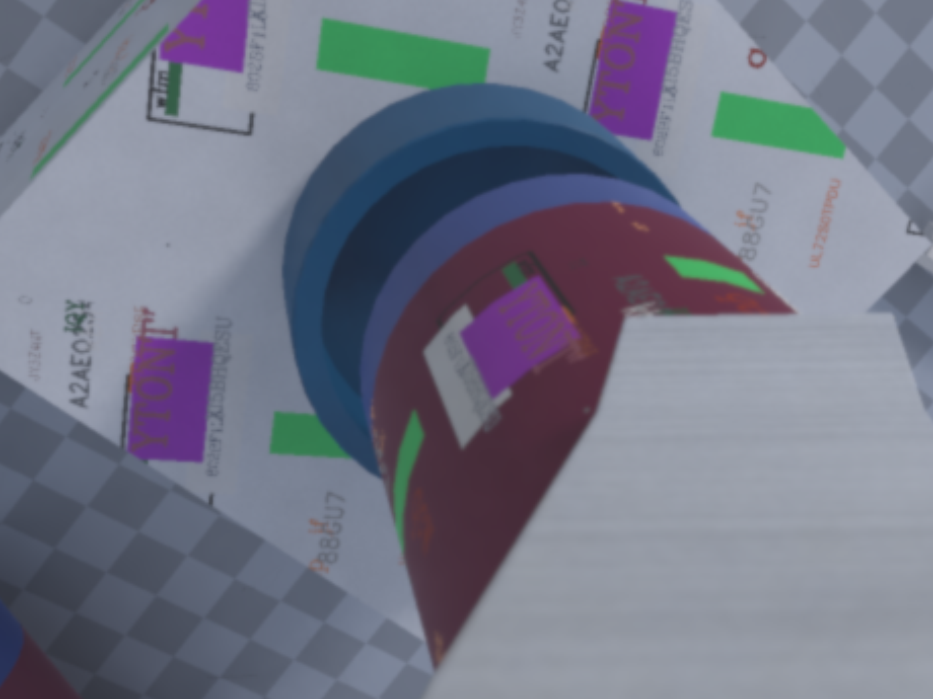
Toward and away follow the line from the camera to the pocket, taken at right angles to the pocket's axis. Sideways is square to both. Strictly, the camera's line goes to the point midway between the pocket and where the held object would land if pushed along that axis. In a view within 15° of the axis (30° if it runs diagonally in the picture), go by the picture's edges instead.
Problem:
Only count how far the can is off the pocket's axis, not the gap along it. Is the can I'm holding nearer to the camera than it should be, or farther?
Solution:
It's nearer than it should be.

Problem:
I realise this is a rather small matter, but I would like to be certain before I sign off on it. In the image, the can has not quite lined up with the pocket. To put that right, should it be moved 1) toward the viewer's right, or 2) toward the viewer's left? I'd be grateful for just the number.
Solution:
2
